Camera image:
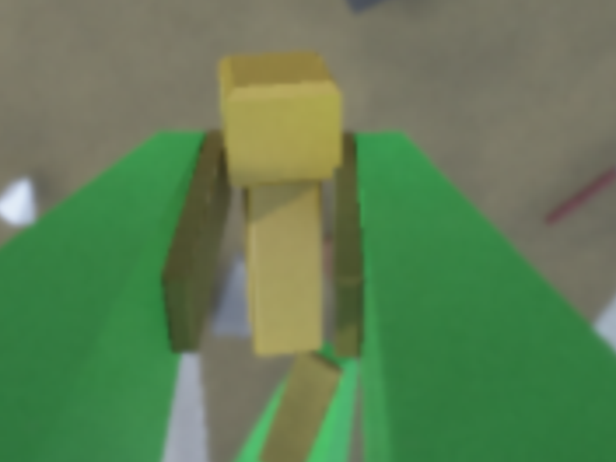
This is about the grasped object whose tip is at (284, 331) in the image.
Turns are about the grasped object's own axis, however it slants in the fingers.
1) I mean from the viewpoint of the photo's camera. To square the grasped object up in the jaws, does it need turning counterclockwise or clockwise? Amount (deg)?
11° clockwise

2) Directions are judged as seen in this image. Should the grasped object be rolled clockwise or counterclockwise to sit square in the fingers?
clockwise

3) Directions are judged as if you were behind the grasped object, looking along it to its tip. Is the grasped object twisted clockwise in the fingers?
no
